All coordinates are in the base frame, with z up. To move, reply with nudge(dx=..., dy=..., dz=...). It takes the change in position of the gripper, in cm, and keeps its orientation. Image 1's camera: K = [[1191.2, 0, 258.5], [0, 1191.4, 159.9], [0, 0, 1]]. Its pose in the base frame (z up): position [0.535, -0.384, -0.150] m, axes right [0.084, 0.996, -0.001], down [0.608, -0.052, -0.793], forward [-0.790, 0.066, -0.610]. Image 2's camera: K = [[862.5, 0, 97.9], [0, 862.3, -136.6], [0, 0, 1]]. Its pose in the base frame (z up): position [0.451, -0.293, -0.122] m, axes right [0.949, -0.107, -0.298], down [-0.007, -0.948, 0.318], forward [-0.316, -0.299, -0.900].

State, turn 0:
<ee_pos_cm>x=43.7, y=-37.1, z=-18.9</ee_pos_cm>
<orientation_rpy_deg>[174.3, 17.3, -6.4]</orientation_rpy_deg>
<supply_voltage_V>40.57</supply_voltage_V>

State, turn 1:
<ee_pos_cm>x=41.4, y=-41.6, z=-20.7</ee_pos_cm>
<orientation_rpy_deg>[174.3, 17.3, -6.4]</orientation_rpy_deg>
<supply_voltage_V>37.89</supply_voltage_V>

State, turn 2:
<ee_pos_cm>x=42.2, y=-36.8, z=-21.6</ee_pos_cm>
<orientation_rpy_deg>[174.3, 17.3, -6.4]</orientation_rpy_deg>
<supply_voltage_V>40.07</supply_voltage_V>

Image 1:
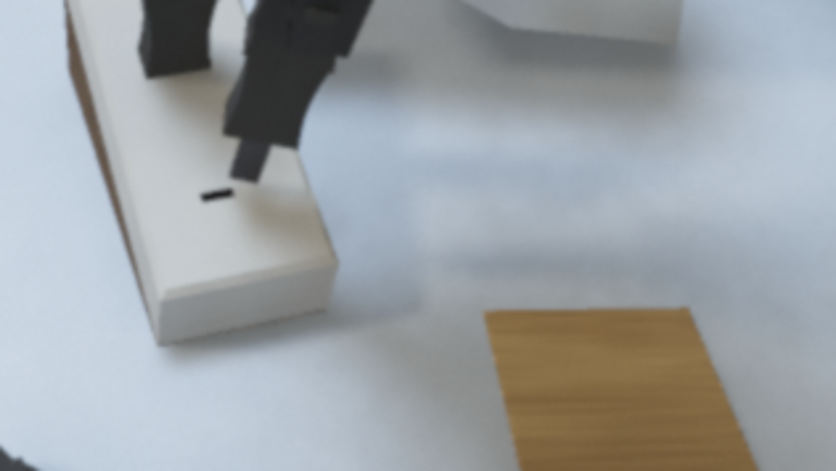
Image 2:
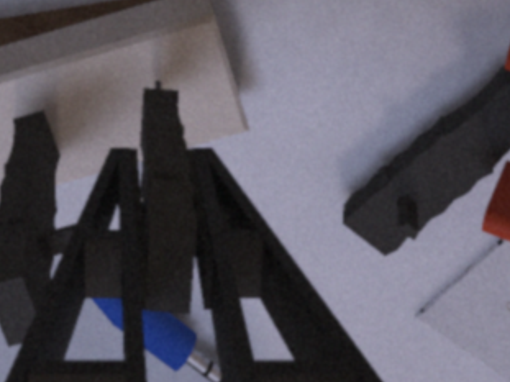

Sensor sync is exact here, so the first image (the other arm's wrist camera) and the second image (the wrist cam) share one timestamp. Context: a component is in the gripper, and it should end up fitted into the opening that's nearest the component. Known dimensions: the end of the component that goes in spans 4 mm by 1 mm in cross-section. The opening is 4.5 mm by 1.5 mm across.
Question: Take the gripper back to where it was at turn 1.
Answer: nudge(dx=-0.8, dy=-4.8, dz=0.9)
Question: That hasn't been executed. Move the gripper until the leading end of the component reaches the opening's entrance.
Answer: nudge(dx=0.0, dy=-0.3, dz=-0.2)
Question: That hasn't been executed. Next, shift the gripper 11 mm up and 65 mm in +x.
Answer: nudge(dx=6.5, dy=0.0, dz=1.1)
